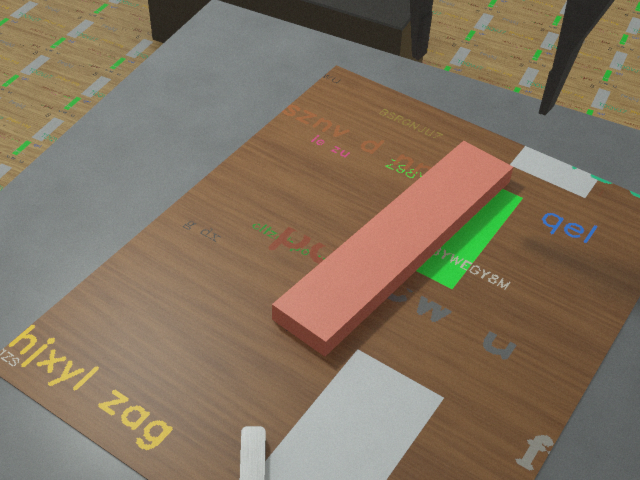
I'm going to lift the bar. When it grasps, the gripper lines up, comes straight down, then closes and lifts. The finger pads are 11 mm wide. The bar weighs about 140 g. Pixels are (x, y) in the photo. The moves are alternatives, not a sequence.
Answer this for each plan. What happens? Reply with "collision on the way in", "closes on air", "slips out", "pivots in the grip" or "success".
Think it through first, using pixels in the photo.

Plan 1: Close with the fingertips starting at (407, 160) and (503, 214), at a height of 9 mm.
Way in: clear.
The fingers overlap it by 7 mm from their tips.
Width at the pads: 44 mm
Once gripped, the pads press on it head-on.
Weight: about 140 g
Center of mass: (401, 237), 68 mm horizontally from the middle of where it's gripped
The pads can hold that.
Answer: success

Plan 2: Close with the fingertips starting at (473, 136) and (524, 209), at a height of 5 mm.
Way in: clear.
The fingers overlap it by 11 mm from their tips.
They meet a corner or a slope.
That's too steep for friction to hold.
Answer: slips out

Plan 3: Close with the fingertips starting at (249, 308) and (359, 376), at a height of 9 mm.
Way in: clear.
The fingers overlap it by 7 mm from their tips.
They meet a corner or a slope.
That's too steep for friction to hold.
Answer: slips out

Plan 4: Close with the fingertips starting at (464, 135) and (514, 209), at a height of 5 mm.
Way in: clear.
The fingers overlap it by 10 mm from their tips.
They meet a corner or a slope.
That's too steep for friction to hold.
Answer: slips out

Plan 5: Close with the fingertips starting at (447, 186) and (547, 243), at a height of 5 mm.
Way in: a finger hits the bar at (443, 178).
Answer: collision on the way in
